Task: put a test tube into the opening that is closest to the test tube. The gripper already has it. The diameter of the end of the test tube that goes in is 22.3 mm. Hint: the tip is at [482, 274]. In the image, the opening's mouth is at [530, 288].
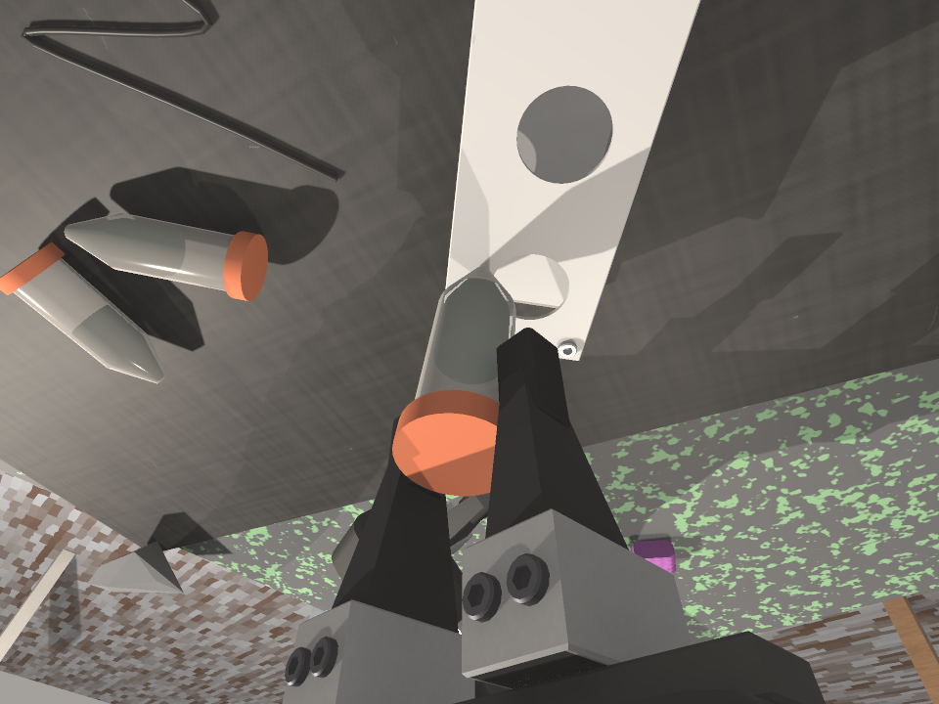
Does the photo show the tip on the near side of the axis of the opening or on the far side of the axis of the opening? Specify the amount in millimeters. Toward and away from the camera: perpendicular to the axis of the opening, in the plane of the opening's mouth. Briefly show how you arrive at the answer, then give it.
Tip at [482, 274], opening at [530, 288]
Gap along the axis ≈ 1.2 mm
Pushed straight in, it lands at [482, 272]
Its miss has a component of 13.5 px to the near side
Scale that way ≈ 2.69 px/mm
Offset = 13.5 / 2.69 = 5.0 mm
=> 5.0 mm to the near side

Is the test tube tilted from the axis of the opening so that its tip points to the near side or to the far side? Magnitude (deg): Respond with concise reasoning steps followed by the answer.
Tip at [482, 274]
50 mm back along its center line: [466, 384]
If it were straight, that would be at [467, 385]
The difference has a component of 1.3 px to the near side
At about 2.99 px/mm, that's 1.3 / 2.99 = 0.4 mm
Its tail end leans asin(0.4 / 50) = 0° that way
=> 0 degrees

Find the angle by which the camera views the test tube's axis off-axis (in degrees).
32

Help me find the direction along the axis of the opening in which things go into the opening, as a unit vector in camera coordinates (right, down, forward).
[0.09, -0.65, 0.76]

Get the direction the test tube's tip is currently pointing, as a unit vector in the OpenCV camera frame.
[0.09, -0.64, 0.76]

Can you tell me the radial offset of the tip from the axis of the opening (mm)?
16.2
